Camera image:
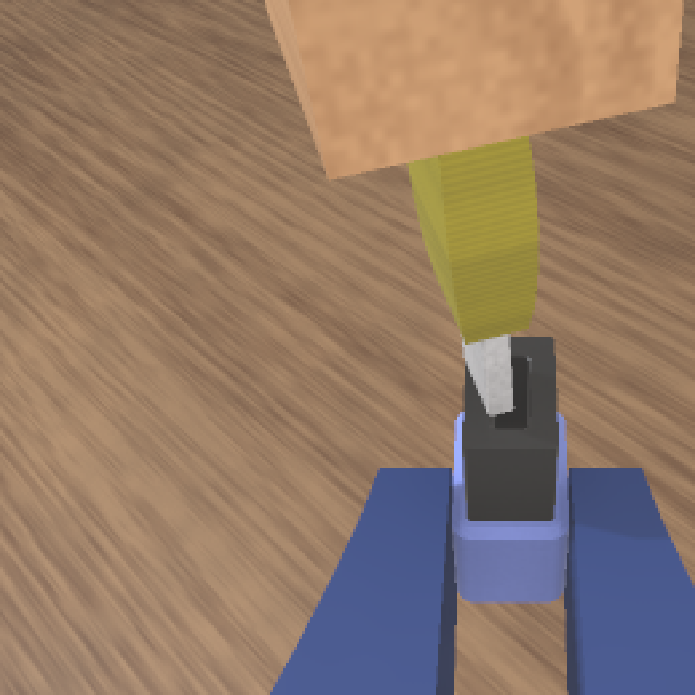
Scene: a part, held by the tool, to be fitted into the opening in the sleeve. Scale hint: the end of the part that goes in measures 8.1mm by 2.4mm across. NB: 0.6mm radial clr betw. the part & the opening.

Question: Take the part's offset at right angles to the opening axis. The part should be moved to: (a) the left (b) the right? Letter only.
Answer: b

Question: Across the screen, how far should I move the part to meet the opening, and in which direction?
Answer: 2.0 mm to the right

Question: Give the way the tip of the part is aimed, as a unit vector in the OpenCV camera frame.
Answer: [0.04, 0.61, 0.79]

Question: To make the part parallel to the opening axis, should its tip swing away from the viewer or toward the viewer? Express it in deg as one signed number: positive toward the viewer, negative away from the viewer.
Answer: -1

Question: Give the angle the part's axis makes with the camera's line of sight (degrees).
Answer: 45 degrees

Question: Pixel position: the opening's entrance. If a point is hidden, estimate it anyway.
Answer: [510, 390]

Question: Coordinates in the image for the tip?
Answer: [488, 384]

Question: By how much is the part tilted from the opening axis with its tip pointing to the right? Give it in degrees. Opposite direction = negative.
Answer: 3

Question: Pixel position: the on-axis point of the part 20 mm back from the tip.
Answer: [470, 193]

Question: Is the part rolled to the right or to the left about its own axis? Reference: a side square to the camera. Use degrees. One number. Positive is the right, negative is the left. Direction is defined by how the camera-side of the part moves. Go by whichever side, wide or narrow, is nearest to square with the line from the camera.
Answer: 13

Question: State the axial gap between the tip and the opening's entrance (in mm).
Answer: 1.0 mm

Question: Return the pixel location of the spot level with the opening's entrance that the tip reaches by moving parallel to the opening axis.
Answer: [489, 392]

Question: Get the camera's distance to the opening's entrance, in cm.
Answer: 9.2 cm

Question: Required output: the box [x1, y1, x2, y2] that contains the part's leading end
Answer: [465, 354, 513, 416]

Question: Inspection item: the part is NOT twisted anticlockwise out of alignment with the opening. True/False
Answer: False

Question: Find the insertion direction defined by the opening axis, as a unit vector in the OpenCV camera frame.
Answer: [-0.01, 0.60, 0.80]

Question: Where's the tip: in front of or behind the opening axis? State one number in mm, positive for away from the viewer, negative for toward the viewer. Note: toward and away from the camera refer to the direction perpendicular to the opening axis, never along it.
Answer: -0.2
